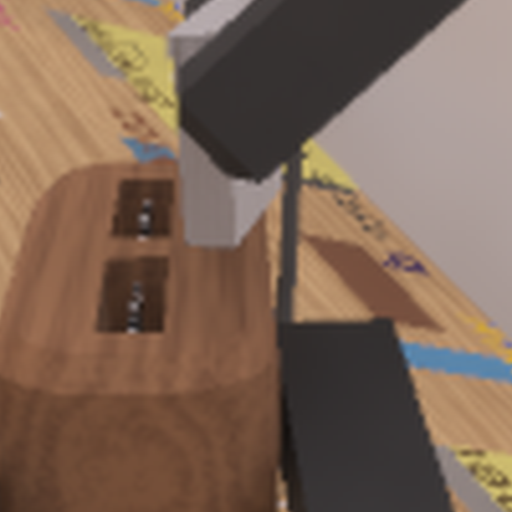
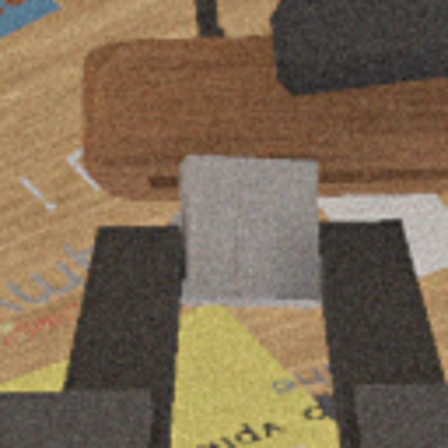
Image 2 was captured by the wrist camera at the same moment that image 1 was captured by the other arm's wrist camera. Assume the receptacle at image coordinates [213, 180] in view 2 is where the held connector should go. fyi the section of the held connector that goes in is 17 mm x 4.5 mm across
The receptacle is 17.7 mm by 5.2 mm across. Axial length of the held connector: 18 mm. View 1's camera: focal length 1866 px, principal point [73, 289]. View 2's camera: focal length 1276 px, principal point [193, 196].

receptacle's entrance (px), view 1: [143, 207]
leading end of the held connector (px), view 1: [235, 217]
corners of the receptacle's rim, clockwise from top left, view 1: [119, 180], [174, 179], [170, 236], [109, 238]
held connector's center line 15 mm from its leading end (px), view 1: [226, 49]
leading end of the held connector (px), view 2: [247, 162]
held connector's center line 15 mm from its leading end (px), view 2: [250, 276]
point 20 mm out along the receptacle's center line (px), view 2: [216, 327]
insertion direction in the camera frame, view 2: [-0.01, -0.95, 0.30]
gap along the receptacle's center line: 0 mm
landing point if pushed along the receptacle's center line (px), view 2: [247, 159]
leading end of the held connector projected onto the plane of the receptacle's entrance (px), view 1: [235, 220]
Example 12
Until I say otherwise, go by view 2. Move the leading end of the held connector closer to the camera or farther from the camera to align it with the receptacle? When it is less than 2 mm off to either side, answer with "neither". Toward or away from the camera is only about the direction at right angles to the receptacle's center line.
farther
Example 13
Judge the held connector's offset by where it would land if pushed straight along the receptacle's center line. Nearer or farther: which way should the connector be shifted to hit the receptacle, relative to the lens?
Farther
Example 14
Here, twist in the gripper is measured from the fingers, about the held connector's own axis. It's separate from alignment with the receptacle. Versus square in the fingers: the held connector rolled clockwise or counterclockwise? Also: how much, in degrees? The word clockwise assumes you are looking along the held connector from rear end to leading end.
clockwise, 14.7°
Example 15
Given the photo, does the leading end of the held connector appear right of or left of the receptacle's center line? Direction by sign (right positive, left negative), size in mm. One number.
5
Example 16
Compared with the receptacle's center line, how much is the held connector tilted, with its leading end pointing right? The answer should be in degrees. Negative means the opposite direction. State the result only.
0.0
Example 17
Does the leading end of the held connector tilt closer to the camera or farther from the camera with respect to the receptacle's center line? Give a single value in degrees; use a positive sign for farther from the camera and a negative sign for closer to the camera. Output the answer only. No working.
-2.1
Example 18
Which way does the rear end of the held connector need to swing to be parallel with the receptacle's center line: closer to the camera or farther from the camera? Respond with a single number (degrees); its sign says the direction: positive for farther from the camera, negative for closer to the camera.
-2.1
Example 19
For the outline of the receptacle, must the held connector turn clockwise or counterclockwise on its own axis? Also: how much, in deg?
counterclockwise, 14.7°
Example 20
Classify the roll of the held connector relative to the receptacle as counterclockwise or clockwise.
clockwise
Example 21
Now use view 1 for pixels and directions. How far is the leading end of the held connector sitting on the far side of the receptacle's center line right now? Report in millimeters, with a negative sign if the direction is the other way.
-5
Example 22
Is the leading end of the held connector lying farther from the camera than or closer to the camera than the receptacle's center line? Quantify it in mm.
closer, 5 mm
